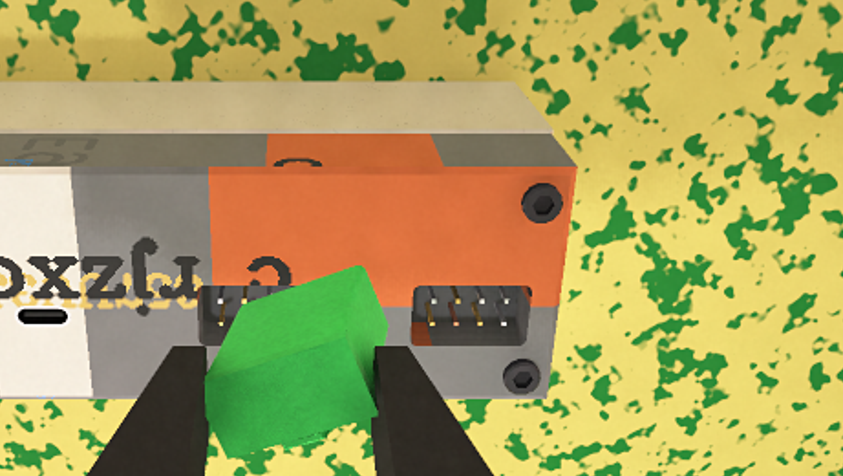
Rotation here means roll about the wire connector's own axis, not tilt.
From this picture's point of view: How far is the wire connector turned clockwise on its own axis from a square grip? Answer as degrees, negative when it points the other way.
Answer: -23
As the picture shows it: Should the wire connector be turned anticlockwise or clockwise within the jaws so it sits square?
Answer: clockwise
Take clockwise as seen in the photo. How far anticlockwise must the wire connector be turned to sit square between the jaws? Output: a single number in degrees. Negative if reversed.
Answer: -23
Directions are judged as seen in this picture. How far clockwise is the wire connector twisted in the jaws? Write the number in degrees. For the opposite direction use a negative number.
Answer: -23
